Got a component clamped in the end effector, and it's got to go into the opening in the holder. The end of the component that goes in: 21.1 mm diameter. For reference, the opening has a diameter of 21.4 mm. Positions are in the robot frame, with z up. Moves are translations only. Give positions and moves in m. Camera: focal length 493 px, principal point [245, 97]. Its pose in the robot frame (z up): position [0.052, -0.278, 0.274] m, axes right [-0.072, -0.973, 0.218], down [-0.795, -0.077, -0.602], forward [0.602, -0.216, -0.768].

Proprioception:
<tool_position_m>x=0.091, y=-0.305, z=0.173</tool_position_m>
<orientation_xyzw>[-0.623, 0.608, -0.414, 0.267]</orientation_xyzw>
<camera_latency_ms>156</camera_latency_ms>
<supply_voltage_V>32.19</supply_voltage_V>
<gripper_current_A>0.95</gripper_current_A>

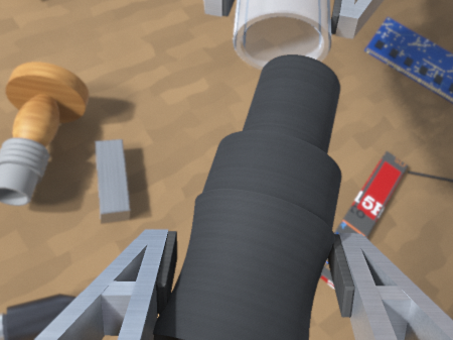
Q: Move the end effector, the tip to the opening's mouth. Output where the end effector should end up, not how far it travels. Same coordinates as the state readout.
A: x=0.102, y=-0.301, z=0.173
